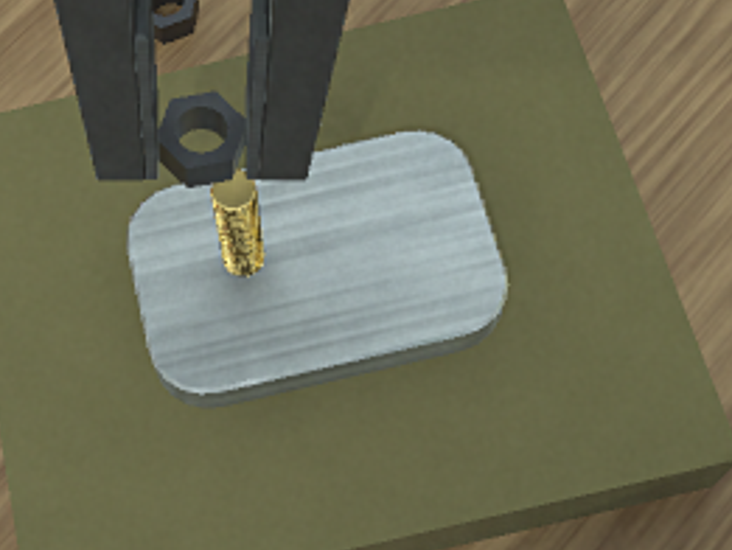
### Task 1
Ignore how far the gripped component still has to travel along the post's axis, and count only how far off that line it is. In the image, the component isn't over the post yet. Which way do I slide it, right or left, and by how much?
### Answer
Right, 3.1 mm

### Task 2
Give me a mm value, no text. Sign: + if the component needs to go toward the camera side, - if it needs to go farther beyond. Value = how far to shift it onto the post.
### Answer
1.9
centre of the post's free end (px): (233, 188)
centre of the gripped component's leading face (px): (201, 151)
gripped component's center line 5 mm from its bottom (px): (201, 129)
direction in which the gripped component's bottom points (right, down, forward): [0.00, 0.36, 0.93]

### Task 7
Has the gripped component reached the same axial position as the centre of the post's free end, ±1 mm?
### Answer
no
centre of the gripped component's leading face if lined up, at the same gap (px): (229, 160)
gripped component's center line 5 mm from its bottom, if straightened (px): (197, 129)
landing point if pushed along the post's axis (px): (206, 180)
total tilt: 5 degrees
